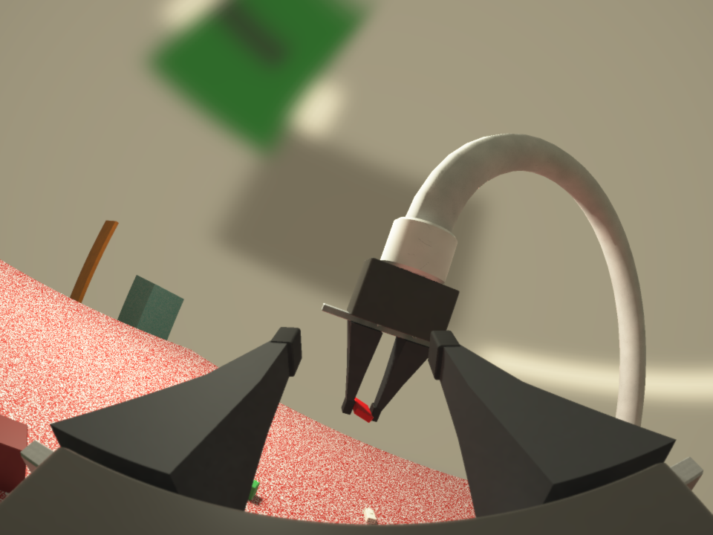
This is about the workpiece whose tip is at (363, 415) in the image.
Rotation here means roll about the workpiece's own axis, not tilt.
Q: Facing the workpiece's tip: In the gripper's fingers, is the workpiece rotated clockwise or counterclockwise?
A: clockwise
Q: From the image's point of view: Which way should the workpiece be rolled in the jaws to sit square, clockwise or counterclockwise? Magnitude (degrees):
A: counterclockwise, 18°
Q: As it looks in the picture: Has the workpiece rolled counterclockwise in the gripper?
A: no
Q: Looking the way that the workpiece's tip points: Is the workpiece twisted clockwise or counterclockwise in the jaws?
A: counterclockwise
